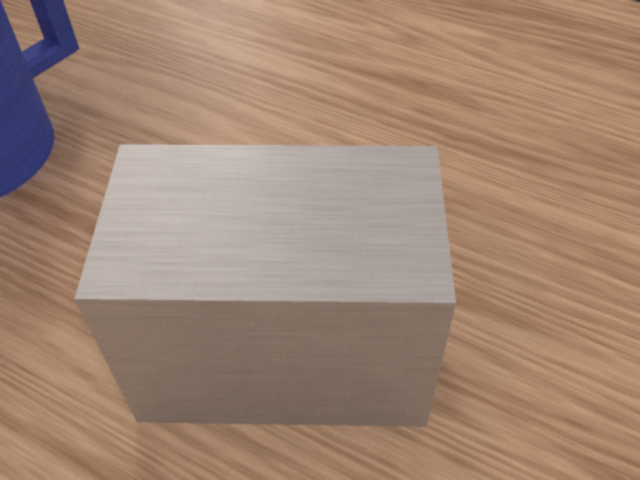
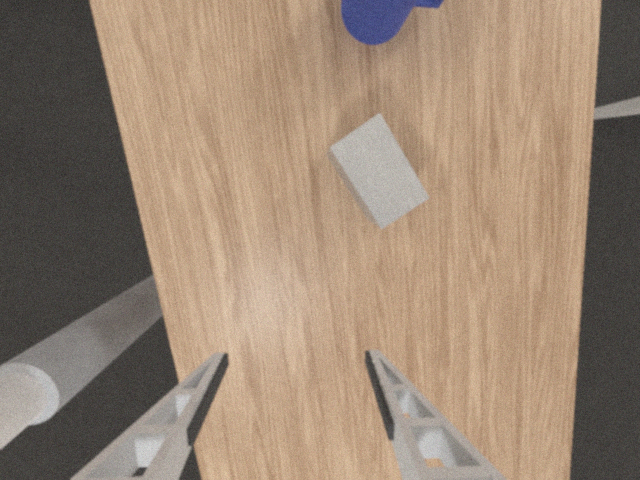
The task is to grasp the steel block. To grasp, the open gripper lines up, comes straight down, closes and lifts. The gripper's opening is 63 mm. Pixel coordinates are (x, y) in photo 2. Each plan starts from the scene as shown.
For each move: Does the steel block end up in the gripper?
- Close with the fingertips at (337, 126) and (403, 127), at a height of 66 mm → No
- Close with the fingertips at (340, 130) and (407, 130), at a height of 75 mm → No
